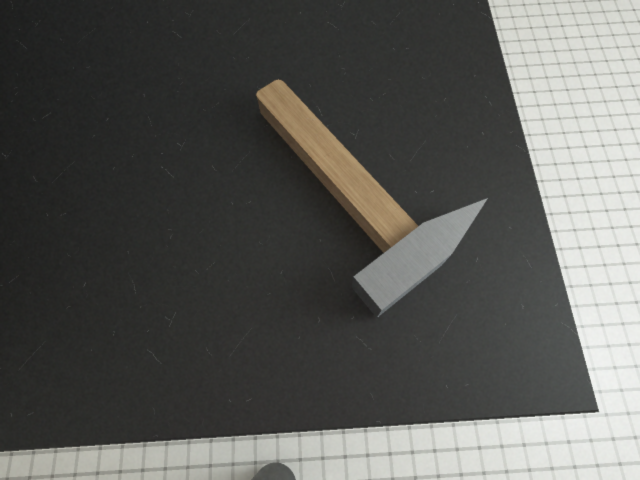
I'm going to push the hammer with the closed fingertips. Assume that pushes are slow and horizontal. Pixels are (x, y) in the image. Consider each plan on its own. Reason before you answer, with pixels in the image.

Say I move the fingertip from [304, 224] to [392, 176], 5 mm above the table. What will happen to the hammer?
Center of mass: [405, 250]
Looking along the push, its line passes 63 mm left of the center of mass.
Pushing on the left turns it clockwise.
Answer: It slides, and turns clockwise by about 40° (seen from above).

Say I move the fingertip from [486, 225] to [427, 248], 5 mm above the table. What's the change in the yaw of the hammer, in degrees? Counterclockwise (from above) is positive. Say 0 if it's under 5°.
Center of mass: [405, 250]
Looking along the push, its line passes 3 mm left of the center of mass.
The fingertip meets that side 58° from head-on, so it slides along it, and the force ends up right of the center of mass.
That turns it counterclockwise.
Answer: 16

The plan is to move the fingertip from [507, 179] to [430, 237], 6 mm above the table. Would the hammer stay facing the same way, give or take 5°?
Center of mass: [405, 250]
Looking along the push, its line passes 3 mm left of the center of mass.
The fingertip meets that side 75° from head-on, so it slides along it, and the force ends up left of the center of mass.
That turns it clockwise.
Answer: No.
